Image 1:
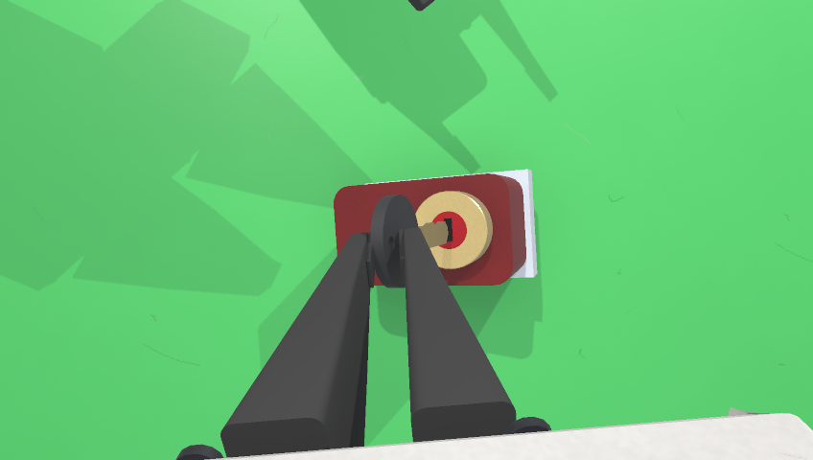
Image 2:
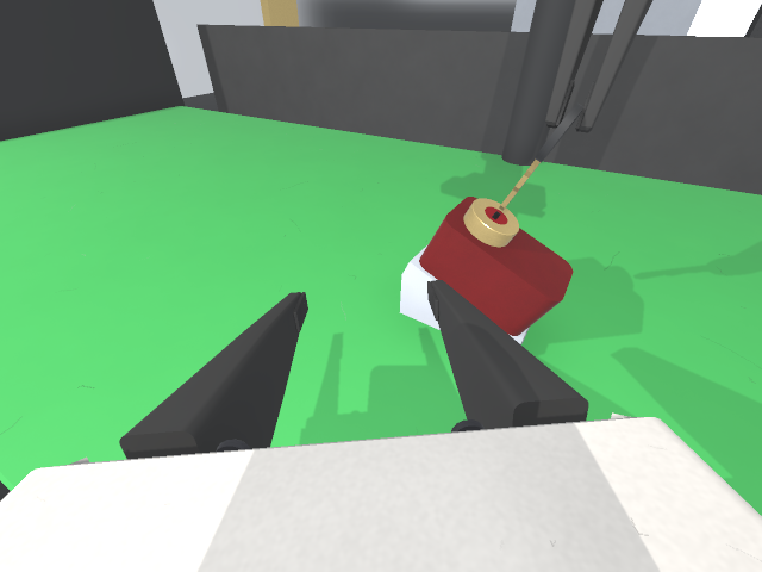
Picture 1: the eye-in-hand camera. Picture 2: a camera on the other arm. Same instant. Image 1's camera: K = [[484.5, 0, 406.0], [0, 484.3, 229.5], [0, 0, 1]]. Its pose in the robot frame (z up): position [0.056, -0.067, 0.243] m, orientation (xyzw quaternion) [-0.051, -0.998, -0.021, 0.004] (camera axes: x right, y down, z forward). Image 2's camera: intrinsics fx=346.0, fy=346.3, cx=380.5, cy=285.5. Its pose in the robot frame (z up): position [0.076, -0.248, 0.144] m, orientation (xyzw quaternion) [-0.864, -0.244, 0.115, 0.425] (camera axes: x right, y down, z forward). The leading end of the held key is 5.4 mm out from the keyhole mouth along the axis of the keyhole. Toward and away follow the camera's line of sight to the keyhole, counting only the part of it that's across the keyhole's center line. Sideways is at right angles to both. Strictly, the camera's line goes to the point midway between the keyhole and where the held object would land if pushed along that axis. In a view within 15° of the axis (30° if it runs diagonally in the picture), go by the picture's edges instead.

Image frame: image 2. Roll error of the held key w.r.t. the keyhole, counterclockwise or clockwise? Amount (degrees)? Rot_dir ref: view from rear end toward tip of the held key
0°
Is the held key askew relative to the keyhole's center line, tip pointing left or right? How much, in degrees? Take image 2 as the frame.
0°
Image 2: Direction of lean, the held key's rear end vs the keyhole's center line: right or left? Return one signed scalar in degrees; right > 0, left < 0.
0
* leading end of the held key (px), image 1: [444, 231]
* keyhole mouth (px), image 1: [448, 230]
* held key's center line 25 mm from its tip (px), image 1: [421, 236]
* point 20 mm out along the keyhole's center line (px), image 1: [431, 233]
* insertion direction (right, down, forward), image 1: [0.37, -0.06, 0.93]
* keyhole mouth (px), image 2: [496, 215]
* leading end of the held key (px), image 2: [501, 208]
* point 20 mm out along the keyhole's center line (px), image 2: [517, 187]
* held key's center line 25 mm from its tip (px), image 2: [530, 171]
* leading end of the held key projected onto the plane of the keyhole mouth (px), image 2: [496, 215]
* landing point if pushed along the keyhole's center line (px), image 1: [448, 230]
